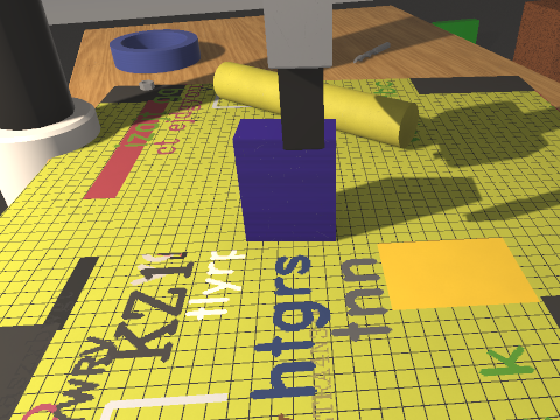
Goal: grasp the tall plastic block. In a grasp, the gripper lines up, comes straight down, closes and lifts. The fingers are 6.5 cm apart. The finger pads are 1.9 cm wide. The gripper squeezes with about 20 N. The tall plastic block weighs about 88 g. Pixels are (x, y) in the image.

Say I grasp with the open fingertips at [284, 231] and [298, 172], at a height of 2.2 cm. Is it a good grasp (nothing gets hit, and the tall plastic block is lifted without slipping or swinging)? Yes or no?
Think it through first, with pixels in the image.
Way in: clear.
The fingers overlap it by 4.6 cm from their tips.
Width at the pads: 2.7 cm
Once gripped, the pads press on it head-on.
Weight: about 88 g
Center of mass: [289, 181], 0.1 cm horizontally from the middle of where it's gripped
The pads can hold that.
Answer: Yes
